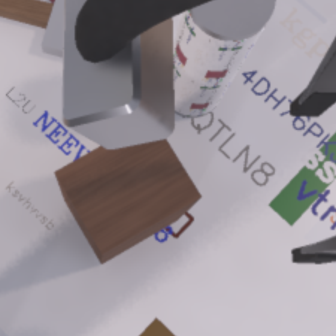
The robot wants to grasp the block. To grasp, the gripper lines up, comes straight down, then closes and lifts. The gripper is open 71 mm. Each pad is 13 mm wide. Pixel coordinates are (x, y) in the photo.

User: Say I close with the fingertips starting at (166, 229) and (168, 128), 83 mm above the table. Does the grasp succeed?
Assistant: No.
